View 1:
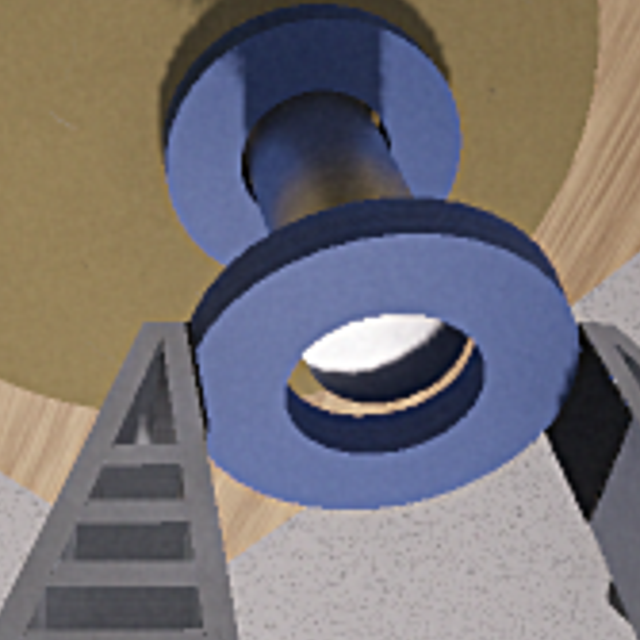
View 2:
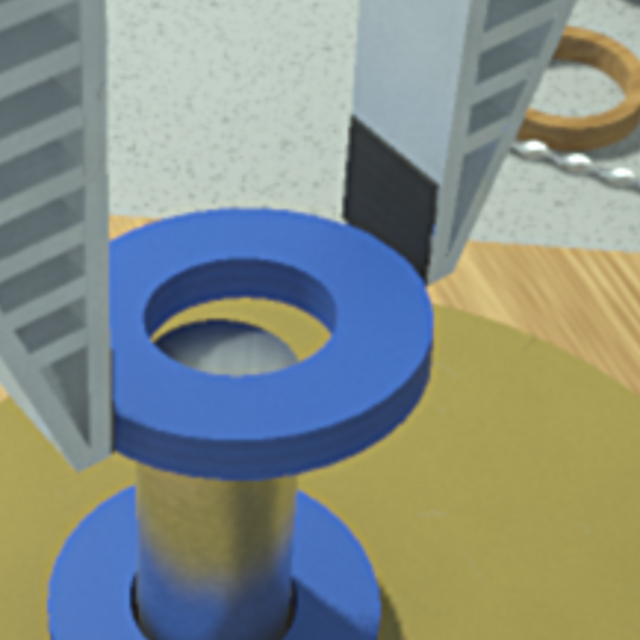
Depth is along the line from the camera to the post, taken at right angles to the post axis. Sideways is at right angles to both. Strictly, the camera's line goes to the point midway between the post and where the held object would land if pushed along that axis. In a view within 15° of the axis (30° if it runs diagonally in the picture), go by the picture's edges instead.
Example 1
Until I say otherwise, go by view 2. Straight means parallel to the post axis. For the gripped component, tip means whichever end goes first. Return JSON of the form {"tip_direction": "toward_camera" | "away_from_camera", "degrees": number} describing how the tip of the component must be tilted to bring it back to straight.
{"tip_direction": "away_from_camera", "degrees": 8.2}
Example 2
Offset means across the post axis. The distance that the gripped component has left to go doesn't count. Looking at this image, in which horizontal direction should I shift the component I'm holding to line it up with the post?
To the left.
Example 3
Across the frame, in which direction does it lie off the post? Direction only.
right
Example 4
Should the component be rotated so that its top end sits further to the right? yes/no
yes
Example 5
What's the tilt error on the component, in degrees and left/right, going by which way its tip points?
3.0° right
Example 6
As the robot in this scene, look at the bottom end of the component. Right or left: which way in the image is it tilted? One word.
right
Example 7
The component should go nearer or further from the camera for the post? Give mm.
Nearer, 0.7 mm.
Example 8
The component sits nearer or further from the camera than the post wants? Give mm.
Further, 0.7 mm.
